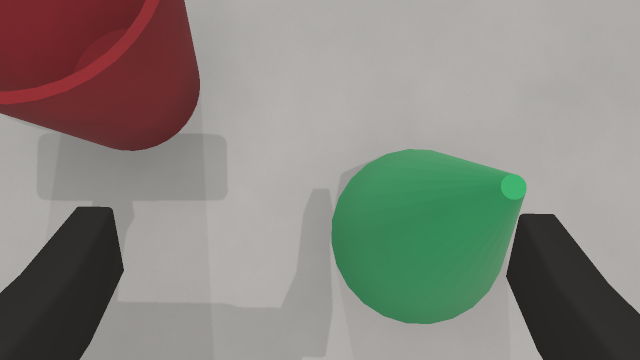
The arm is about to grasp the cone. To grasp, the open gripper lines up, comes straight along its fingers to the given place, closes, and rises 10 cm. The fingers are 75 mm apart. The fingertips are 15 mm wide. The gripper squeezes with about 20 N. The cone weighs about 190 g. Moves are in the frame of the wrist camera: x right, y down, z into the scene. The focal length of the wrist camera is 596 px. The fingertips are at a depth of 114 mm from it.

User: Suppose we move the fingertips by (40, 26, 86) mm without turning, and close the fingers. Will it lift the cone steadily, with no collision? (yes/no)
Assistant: no

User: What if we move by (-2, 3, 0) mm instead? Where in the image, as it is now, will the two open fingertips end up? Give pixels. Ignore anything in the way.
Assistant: (110, 255) and (503, 261)

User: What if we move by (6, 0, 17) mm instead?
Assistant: (172, 233) and (514, 238)
